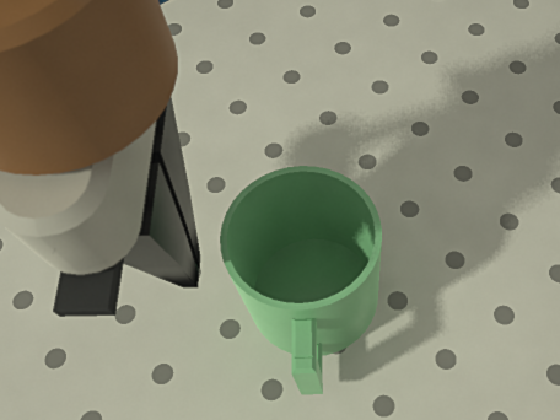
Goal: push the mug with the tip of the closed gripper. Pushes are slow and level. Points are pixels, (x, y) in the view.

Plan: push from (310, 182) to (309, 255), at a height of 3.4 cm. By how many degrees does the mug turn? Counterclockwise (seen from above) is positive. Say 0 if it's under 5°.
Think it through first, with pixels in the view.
In the view, it goes mostly down.
The center of mass is at (309, 281).
The push's line passes through the center of mass.
Pushing down, through the center of mass, slides it with almost no turn.
Answer: 0
